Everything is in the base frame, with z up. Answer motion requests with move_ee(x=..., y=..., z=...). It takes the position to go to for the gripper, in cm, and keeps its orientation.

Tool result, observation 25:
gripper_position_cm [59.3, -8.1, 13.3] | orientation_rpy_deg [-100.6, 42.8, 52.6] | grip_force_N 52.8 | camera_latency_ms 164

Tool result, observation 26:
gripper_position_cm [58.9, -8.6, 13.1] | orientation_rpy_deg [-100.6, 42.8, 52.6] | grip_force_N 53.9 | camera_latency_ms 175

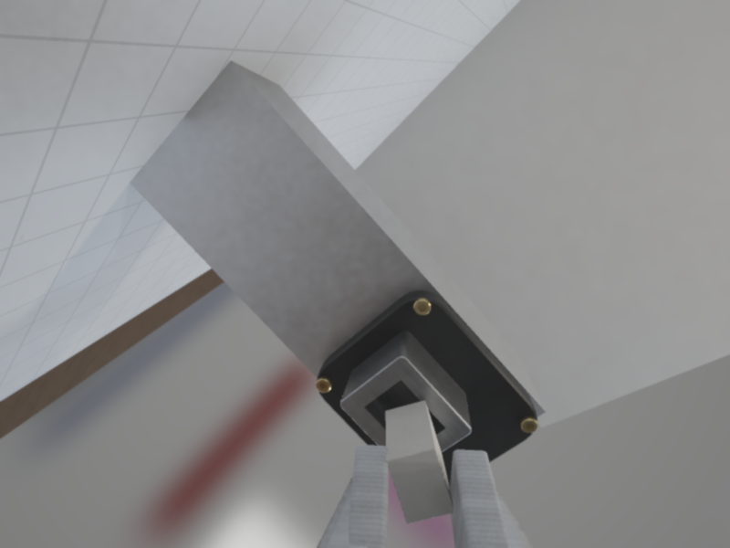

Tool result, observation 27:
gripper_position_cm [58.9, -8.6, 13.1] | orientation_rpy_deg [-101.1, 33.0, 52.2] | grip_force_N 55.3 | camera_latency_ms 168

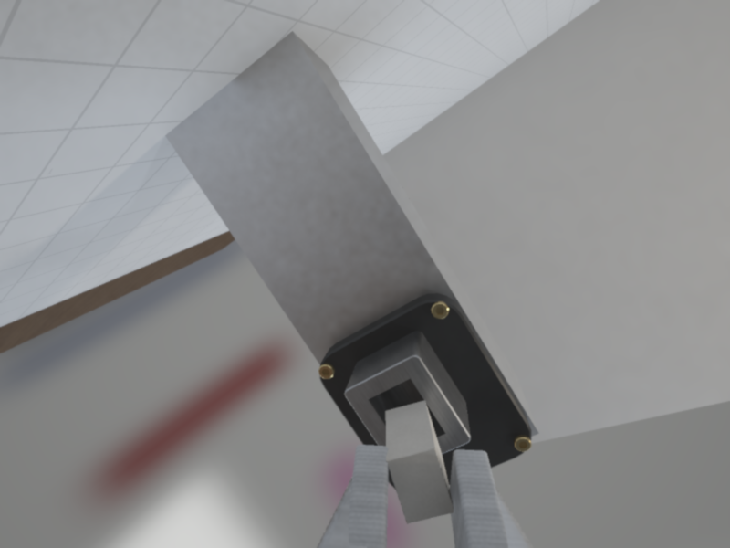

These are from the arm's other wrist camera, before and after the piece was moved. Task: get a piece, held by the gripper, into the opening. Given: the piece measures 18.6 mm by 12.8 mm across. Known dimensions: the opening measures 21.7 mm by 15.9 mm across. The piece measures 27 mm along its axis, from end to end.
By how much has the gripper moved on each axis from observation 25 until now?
[-0.4, -0.5, -0.2]

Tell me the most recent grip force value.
55.3 N

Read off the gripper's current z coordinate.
13.1
